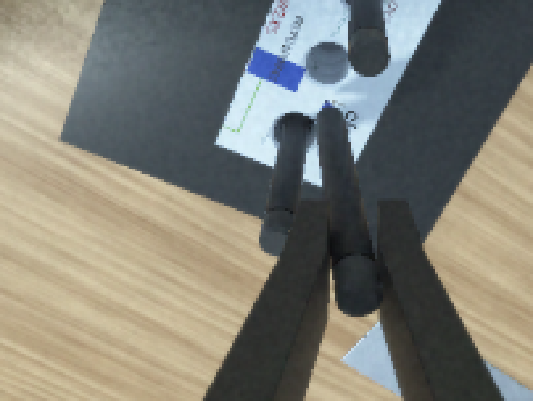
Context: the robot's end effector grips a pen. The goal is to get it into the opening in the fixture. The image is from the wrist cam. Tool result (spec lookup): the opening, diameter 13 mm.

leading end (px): (326,100)
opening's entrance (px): (328,64)
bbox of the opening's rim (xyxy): [305, 42, 350, 85]
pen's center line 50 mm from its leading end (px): (340,186)
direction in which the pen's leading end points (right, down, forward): [-0.10, -0.43, 0.90]
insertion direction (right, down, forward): [0.00, -0.43, 0.90]
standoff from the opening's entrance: 4 mm
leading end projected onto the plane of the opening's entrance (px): (327,95)
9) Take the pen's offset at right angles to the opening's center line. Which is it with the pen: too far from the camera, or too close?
Too far from the camera, 9 mm.
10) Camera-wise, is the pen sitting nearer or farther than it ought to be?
farther
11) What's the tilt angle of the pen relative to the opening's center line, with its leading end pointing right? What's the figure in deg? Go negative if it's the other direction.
-5.4
